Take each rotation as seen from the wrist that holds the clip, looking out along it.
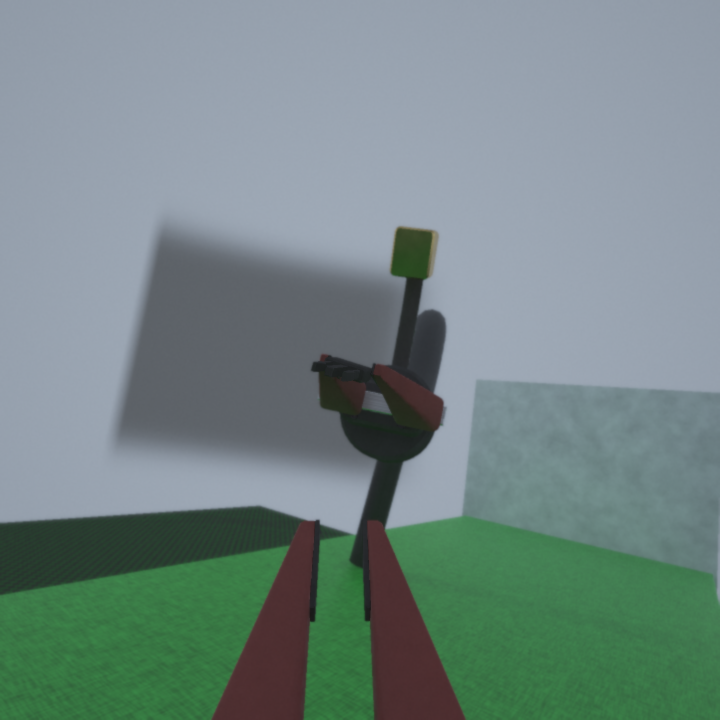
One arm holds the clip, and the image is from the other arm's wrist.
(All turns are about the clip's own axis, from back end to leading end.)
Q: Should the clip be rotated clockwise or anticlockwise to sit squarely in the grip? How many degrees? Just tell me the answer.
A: clockwise, 7 degrees
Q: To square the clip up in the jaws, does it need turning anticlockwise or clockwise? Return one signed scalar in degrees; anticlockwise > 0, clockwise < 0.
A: -7
